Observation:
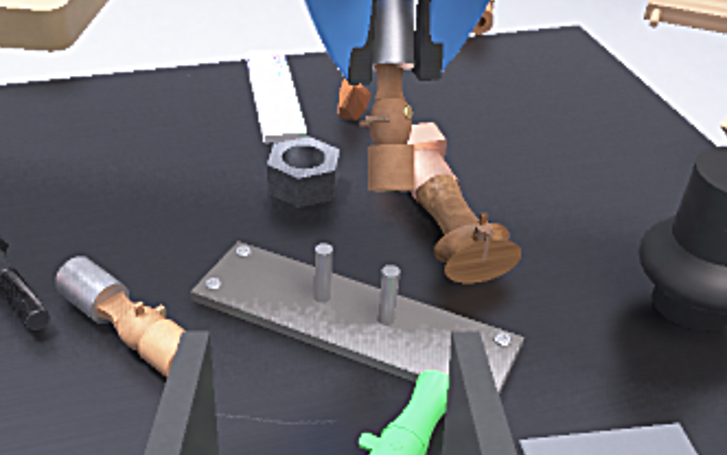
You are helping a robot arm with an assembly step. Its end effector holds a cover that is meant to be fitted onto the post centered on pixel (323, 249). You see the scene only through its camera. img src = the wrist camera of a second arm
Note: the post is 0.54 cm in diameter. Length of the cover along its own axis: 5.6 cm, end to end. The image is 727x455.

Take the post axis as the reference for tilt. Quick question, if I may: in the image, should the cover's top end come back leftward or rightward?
It should come back 5° rightward.
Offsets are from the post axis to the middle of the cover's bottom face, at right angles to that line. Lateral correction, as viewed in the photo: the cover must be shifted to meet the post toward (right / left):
Left
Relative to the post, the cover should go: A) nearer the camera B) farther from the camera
A
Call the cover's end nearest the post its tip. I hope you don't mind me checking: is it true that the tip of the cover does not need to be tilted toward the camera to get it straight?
Yes
